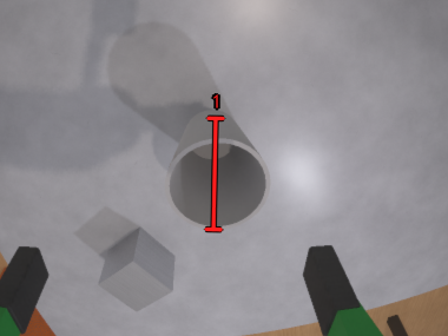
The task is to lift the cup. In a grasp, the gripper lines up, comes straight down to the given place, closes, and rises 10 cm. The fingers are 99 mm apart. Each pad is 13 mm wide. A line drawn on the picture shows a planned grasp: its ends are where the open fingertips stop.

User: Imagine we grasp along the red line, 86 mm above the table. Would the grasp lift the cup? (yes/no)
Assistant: yes
